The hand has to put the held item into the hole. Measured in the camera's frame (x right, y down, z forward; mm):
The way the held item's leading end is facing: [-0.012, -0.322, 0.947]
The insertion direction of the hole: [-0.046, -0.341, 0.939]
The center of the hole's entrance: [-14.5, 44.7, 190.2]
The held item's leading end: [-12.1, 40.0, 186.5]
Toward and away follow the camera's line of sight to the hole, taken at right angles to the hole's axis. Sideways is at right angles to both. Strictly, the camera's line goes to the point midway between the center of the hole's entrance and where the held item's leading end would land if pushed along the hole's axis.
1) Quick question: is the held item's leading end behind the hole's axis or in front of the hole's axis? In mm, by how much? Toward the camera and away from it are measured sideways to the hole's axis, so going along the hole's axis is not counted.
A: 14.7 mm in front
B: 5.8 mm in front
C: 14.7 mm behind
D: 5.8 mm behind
B
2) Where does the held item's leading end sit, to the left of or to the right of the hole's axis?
Right
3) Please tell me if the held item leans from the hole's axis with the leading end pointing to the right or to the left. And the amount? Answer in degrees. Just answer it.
Right, 2 deg
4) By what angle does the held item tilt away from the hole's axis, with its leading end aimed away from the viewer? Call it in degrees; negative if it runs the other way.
+1
